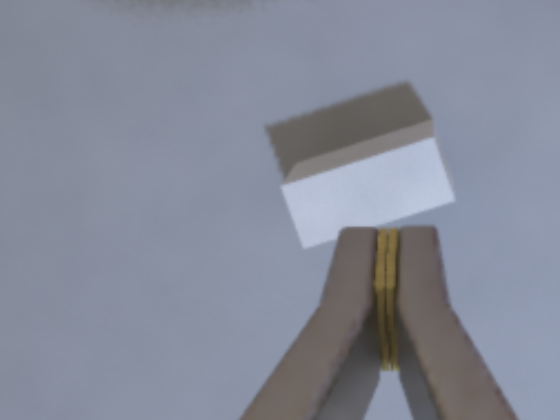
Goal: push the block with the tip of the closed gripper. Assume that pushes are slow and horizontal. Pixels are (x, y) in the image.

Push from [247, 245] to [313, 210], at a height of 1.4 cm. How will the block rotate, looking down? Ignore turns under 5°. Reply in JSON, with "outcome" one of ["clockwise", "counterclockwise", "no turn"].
{"outcome": "no turn"}
